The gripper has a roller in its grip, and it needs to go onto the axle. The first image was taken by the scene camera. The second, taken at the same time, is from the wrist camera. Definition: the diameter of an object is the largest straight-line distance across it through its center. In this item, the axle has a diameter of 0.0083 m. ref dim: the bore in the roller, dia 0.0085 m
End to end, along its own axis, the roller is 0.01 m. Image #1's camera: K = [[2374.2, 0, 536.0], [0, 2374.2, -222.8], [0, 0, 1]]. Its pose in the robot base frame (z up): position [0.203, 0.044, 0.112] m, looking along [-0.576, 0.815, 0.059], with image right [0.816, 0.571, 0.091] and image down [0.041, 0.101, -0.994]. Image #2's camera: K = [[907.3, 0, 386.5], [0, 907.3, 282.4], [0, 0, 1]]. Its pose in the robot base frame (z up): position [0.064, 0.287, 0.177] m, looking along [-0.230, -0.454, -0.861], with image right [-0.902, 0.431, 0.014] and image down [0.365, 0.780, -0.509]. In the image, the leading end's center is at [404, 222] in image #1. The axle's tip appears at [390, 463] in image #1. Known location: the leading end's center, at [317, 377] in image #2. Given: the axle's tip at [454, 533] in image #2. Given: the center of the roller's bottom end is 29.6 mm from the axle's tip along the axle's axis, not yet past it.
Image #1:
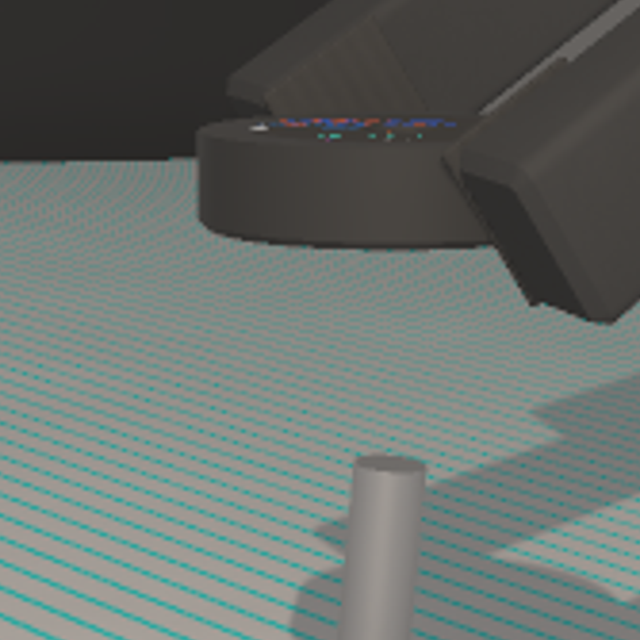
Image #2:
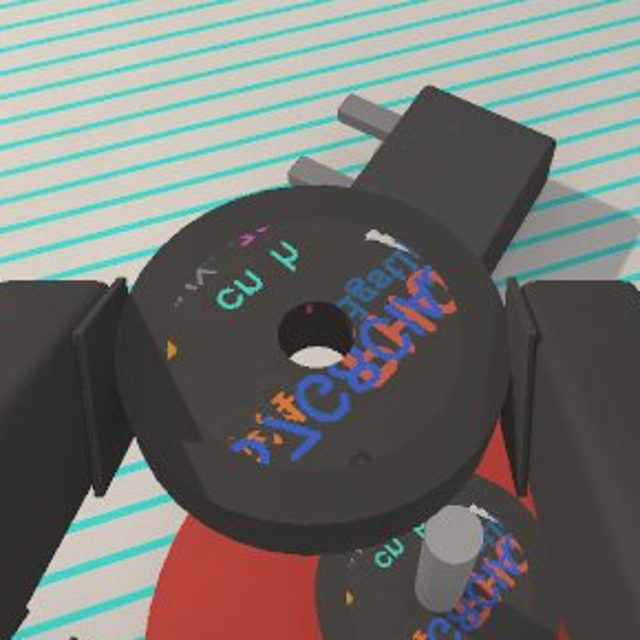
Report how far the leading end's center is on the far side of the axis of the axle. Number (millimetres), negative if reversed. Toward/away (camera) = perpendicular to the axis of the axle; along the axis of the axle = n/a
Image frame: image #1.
-20.8
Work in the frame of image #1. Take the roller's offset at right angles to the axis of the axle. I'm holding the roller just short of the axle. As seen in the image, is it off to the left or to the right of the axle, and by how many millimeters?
To the left, 0.9 mm
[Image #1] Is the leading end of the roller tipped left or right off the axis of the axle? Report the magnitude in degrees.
Right, 5°
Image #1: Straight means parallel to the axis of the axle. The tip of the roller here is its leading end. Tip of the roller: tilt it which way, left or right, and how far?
5° to the left
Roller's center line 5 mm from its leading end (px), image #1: [404, 174]
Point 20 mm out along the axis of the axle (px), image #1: [407, 285]
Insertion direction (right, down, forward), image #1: [-0.09, 0.99, -0.06]
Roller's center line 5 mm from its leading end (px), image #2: [316, 356]
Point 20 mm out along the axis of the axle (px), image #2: [466, 489]
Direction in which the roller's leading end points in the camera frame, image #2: [-0.06, 0.57, 0.82]
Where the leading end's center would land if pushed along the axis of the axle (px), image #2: [327, 462]
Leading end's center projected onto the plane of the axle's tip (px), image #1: [377, 509]
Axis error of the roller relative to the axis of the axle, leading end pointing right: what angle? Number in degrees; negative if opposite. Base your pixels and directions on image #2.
-2
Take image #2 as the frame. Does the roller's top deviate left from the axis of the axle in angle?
No
